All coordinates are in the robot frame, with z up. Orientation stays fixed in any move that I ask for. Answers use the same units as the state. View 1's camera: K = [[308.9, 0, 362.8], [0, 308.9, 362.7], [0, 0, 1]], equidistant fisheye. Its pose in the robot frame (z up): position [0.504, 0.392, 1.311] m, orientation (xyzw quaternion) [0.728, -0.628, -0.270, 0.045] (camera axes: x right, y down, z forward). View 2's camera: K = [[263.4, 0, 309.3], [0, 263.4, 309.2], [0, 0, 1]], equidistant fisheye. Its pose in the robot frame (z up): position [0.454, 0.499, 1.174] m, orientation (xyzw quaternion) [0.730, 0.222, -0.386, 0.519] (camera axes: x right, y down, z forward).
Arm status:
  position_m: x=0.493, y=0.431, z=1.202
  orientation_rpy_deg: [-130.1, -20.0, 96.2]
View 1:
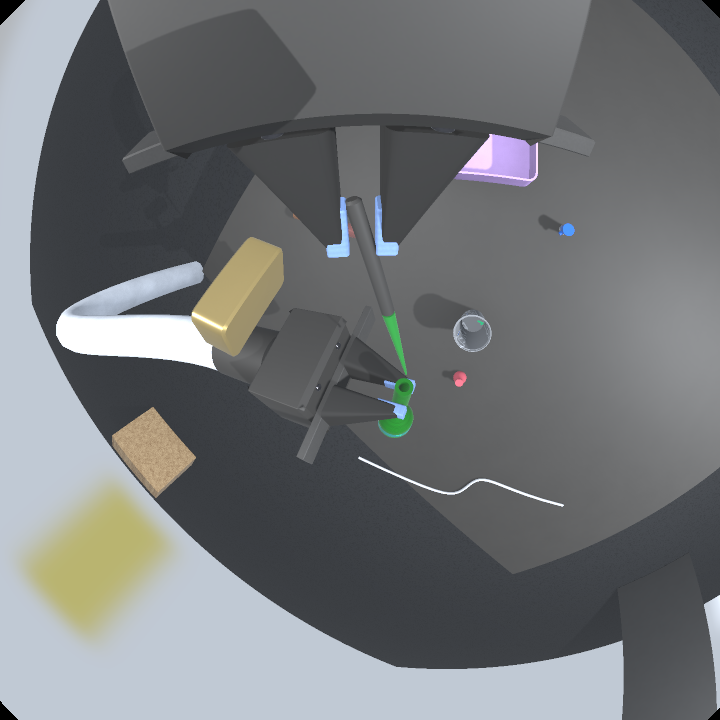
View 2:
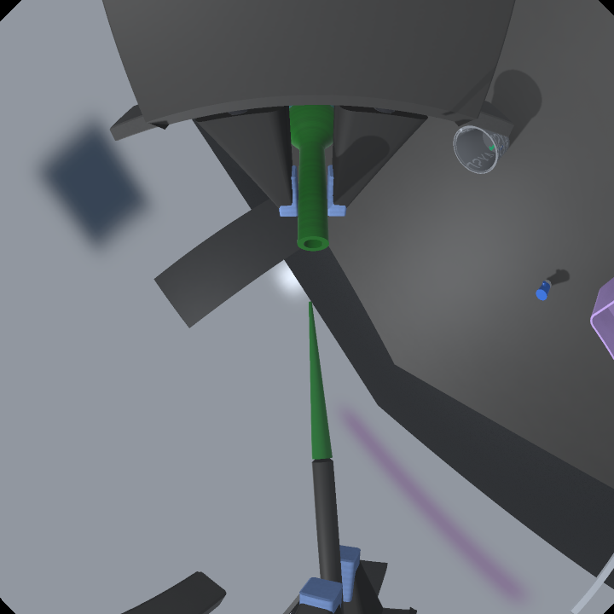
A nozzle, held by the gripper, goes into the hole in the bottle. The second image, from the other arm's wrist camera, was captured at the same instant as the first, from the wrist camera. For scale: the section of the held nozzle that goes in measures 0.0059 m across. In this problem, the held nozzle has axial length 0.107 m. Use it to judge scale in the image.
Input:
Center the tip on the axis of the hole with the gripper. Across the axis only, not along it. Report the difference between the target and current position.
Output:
x=0.001, y=-0.001, z=-0.001
